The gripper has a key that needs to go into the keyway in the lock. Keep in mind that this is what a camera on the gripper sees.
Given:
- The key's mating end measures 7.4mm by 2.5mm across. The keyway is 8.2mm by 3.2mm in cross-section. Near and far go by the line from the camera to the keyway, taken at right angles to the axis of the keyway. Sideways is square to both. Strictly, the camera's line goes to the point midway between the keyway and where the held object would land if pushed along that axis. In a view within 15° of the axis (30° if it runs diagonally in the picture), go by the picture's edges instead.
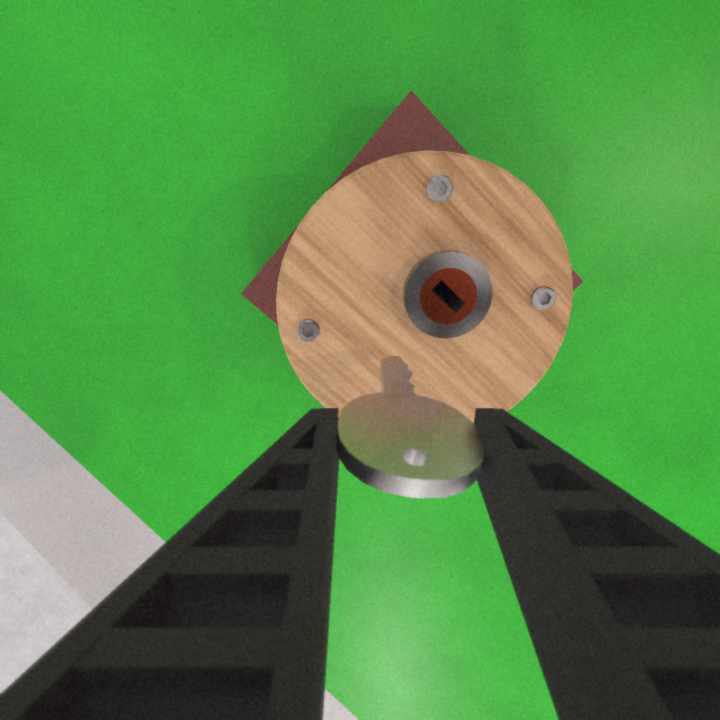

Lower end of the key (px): (395, 360)
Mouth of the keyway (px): (448, 296)
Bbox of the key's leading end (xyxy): [389, 355, 400, 365]
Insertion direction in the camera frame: [0.01, -0.35, 0.94]
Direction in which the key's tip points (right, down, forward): [0.00, -0.42, 0.91]
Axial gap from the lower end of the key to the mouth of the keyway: 3.1 mm
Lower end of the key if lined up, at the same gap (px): (450, 299)
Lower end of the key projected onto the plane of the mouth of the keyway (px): (394, 356)
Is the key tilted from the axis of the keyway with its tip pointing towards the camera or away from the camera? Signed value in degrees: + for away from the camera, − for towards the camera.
-4
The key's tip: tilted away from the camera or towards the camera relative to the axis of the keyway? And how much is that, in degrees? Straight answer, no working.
4 degrees towards
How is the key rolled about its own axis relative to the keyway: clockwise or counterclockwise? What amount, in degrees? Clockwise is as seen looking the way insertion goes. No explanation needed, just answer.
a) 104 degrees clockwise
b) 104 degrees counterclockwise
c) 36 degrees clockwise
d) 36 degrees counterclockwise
d
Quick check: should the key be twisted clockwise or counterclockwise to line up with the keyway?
clockwise
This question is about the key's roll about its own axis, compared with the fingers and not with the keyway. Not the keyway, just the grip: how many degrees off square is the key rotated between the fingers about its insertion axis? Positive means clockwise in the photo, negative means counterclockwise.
7°
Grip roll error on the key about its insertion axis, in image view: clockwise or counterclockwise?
clockwise
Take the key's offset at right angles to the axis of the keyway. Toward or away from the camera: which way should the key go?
Toward the camera
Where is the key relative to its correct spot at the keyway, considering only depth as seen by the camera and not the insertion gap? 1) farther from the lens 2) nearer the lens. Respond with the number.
1
